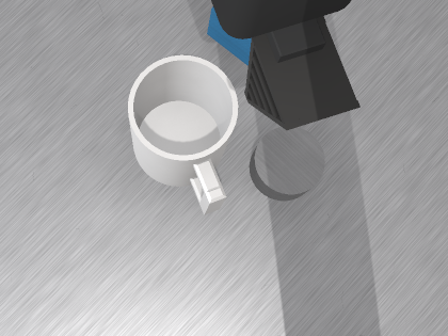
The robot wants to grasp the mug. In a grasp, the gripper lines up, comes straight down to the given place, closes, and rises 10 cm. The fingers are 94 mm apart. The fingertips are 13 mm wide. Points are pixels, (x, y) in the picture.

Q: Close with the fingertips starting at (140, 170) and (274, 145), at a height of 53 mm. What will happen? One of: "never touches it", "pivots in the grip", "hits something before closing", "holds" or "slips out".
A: holds
